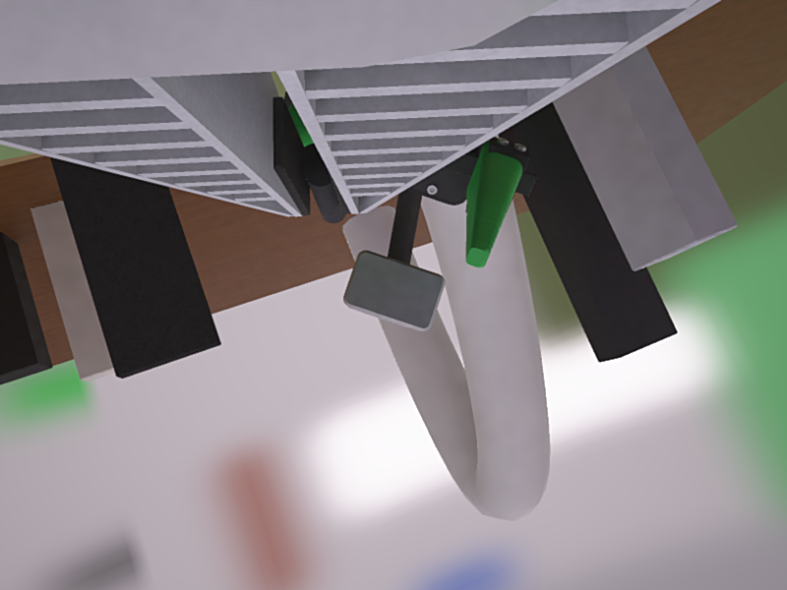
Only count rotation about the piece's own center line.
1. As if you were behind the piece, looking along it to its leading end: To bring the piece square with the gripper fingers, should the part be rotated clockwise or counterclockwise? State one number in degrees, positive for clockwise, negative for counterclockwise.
19
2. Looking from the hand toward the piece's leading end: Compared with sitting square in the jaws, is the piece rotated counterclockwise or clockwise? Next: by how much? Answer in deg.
Counterclockwise, 19 degrees
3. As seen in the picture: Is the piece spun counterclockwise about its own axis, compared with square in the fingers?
Yes
